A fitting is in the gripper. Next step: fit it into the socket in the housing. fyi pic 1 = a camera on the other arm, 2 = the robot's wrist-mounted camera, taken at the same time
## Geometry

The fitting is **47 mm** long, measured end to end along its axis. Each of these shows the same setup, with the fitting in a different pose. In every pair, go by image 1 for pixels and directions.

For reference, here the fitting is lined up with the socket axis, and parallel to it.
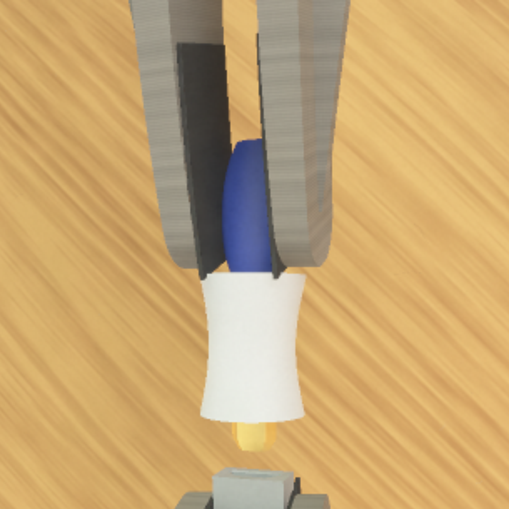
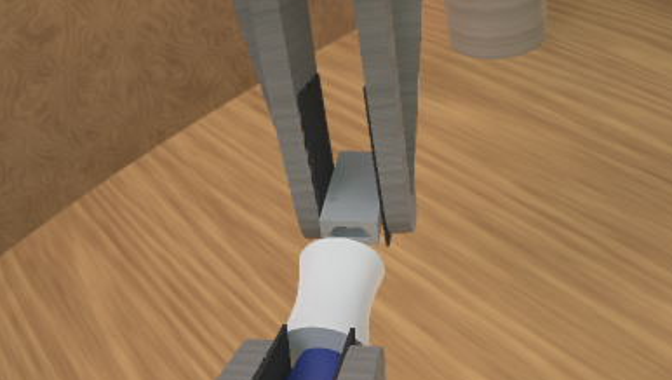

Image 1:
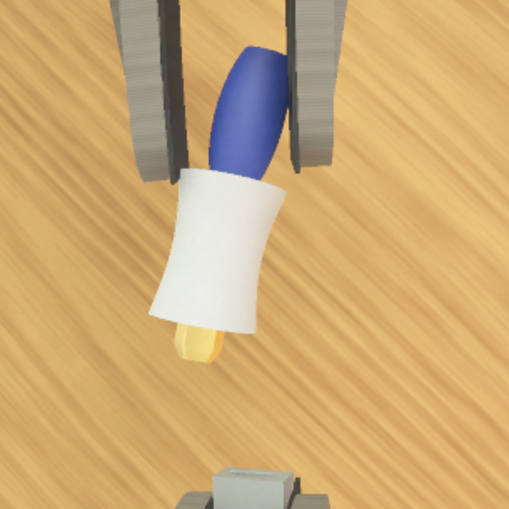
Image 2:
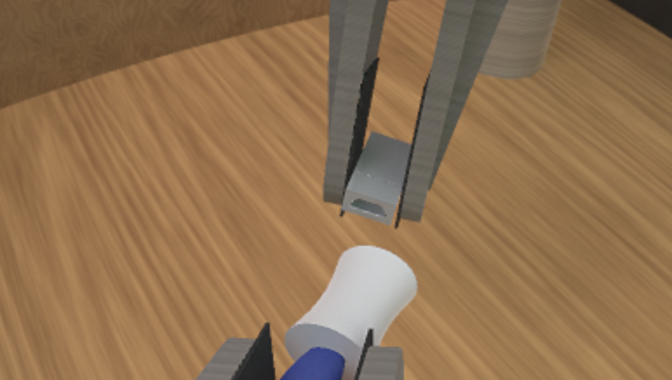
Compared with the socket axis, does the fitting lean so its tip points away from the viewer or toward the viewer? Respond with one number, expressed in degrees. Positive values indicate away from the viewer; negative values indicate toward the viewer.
4
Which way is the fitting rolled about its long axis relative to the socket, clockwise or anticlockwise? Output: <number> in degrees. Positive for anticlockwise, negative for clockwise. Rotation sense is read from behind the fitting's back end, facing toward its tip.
28
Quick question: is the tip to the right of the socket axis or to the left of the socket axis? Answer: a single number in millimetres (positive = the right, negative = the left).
-8.5
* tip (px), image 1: [195, 360]
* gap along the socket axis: 17.8 mm
